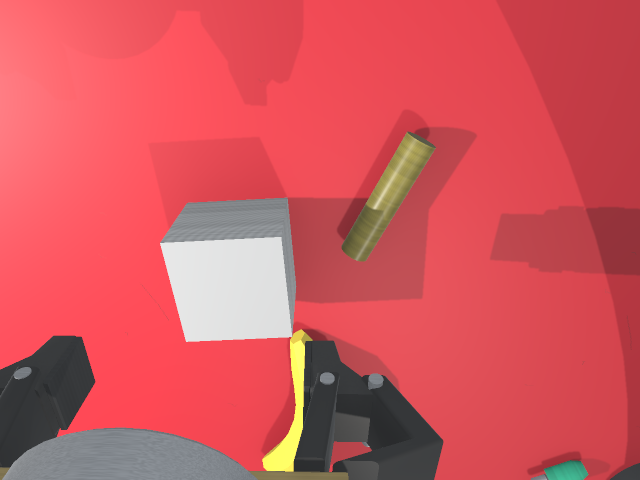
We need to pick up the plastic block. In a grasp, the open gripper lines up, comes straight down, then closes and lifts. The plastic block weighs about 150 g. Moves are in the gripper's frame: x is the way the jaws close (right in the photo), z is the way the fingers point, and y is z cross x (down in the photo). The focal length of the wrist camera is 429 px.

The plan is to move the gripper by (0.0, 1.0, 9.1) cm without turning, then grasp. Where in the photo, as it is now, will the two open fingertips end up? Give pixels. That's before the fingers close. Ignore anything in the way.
(169, 256) and (308, 259)

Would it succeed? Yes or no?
Yes

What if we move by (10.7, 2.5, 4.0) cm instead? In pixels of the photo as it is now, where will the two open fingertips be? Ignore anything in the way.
(367, 343) and (530, 346)

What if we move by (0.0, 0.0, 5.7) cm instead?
(145, 274) and (308, 277)
